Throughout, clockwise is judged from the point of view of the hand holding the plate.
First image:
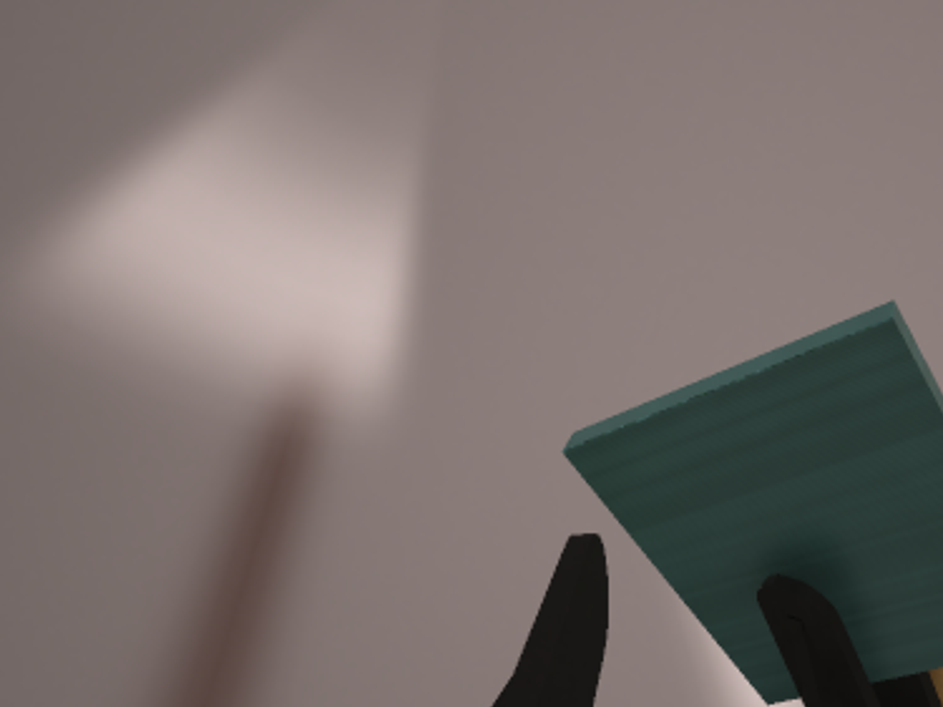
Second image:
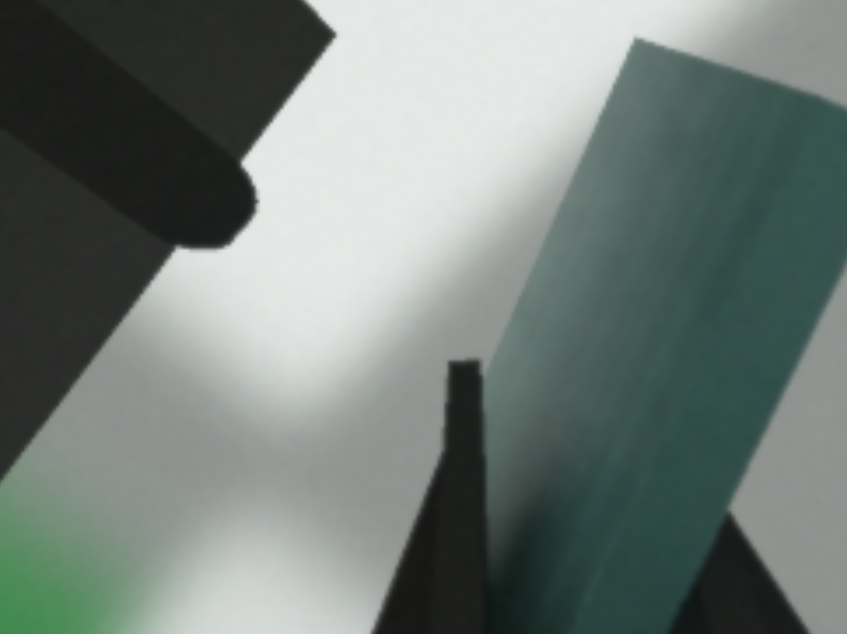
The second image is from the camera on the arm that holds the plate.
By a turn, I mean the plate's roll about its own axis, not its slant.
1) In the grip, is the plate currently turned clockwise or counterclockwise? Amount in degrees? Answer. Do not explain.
clockwise, 25.2°
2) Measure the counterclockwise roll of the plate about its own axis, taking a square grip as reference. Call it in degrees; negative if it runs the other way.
-25.2
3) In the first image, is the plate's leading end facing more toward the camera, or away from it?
toward
